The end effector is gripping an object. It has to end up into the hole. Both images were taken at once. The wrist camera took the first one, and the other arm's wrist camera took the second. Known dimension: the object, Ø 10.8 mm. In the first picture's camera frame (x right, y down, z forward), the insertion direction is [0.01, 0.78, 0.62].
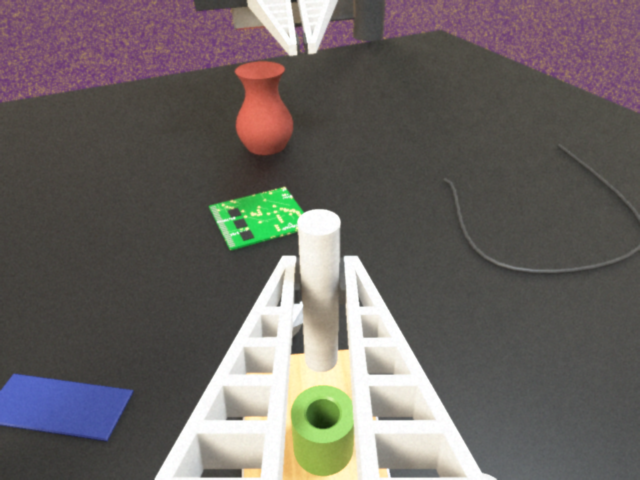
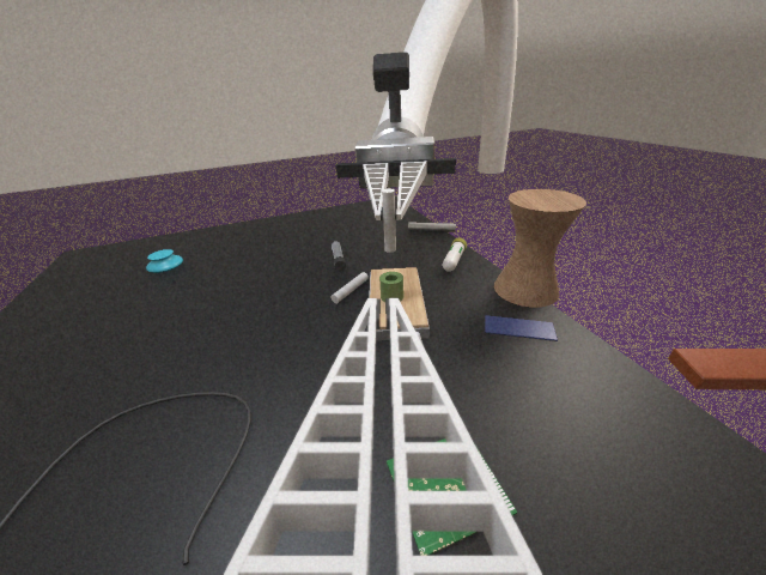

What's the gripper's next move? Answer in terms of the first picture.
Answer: It's lined up and straight, so slide it straight in.
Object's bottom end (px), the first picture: (321, 359)
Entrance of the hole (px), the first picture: (322, 412)
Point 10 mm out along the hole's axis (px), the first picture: (322, 396)
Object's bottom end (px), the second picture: (390, 249)
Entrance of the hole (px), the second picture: (391, 277)
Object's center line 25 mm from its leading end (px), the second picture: (389, 224)
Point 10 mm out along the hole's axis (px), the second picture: (391, 268)
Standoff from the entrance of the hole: 30.5 mm
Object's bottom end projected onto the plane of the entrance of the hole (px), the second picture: (391, 277)
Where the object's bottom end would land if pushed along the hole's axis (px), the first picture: (322, 412)
